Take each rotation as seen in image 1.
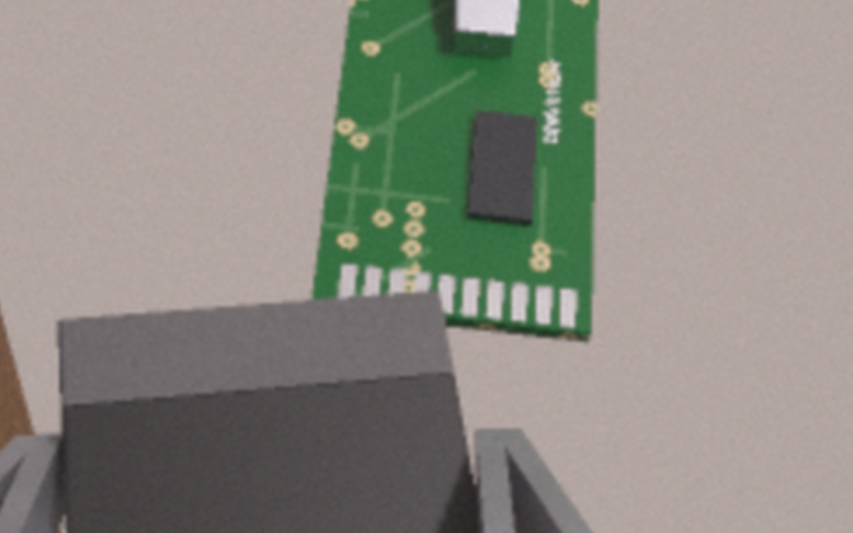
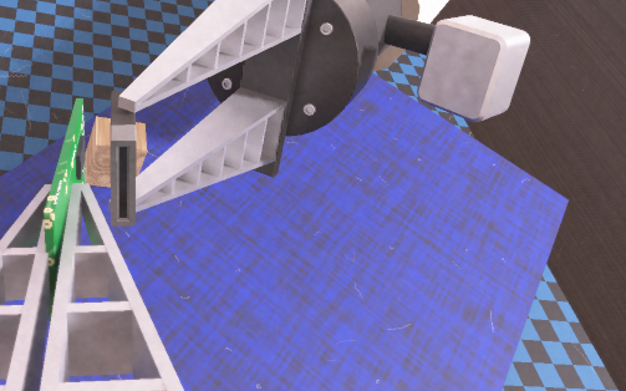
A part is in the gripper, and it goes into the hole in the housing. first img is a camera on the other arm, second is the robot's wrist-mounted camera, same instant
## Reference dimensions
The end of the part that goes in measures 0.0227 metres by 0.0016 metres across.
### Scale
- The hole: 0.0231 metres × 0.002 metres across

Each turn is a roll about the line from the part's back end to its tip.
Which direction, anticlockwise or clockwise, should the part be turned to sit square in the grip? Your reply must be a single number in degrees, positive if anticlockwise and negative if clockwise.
0
